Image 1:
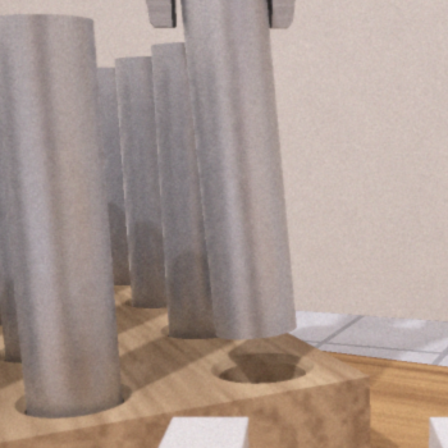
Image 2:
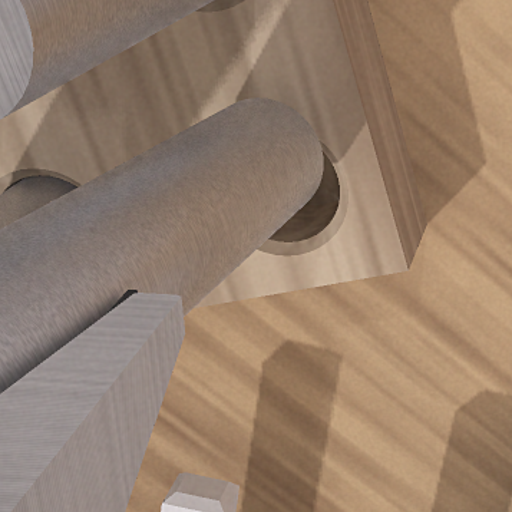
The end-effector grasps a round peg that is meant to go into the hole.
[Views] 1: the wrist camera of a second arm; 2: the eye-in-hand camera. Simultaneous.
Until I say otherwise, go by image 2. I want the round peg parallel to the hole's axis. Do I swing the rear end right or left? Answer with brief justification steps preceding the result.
Leading end at (264,157)
50 mm back along its center line: (141,246)
If it were straight, that would be at (161,271)
The difference has a component of 17.3 px left
At about 7.39 px/mm, that's 17.3 / 7.39 = 2.3 mm
Its rear end leans asin(2.3 / 50) = 3° that way, so its leading end points right
Answer: right
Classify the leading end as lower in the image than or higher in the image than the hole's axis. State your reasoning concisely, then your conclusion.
Leading end at (264,157), hole at (278,190)
Gap along the axis ≈ 7.4 mm
Pushed straight in, it lands at (275,145)
Its miss has a component of 45.6 px toward the top of the picture
Scale that way ≈ 5.31 px/mm
Offset = 45.6 / 5.31 = 8.6 mm
Answer: higher
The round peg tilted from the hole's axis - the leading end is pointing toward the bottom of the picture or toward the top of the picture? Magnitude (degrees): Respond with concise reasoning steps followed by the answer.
Leading end at (264,157)
50 mm back along its center line: (141,246)
If it were straight, that would be at (161,271)
The difference has a component of 24.0 px toward the top of the picture
At about 7.03 px/mm, that's 24.0 / 7.03 = 3.4 mm
Its rear end leans asin(3.4 / 50) = 4° that way, so its leading end points toward the bottom of the picture
Answer: down, 4 degrees
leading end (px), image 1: (256,330)
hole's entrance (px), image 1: (262,367)
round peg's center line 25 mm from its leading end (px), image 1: (247,234)
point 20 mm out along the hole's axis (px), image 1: (259,289)
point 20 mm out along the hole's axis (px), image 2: (247,230)
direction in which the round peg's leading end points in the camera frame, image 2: [0.09, -0.36, 0.93]
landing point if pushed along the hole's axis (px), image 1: (257,357)
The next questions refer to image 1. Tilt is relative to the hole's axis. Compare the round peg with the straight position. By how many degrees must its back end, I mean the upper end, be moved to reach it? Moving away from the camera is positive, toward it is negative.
-3°
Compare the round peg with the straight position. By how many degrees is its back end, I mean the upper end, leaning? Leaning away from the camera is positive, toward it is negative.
+3°
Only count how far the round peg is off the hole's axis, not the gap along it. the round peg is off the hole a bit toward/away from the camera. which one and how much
away, 8.5 mm
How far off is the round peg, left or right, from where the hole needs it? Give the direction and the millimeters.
1.1 mm left
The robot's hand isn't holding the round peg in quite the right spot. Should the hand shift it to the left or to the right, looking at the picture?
It should shift it to the right.
